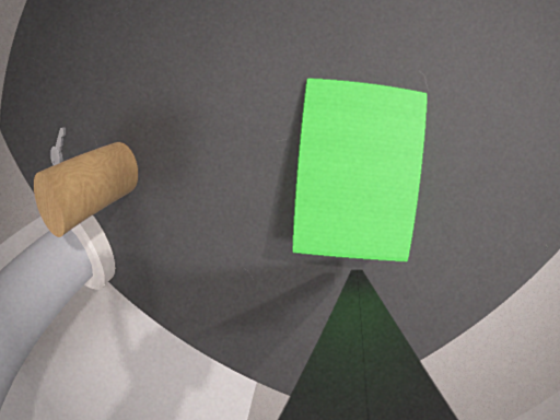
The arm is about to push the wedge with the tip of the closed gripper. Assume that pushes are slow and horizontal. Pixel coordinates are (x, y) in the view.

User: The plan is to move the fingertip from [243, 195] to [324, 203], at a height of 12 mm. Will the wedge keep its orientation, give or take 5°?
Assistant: No.
